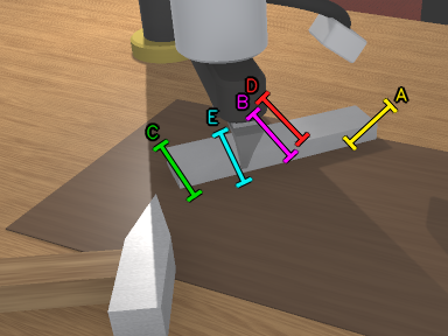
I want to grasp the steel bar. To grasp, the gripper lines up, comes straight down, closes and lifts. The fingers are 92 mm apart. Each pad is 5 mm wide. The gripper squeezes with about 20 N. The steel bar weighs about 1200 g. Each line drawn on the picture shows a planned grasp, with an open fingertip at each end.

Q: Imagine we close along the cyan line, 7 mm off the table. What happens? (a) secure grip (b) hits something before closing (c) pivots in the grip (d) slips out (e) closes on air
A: c
